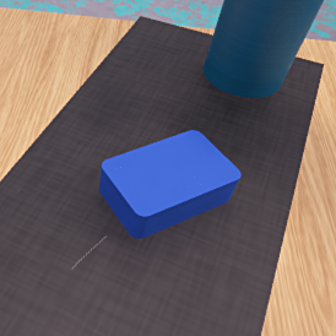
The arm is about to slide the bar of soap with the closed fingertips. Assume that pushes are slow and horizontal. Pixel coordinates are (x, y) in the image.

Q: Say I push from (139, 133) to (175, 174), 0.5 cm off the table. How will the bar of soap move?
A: It slides, and turns clockwise by about 35° (seen from above).
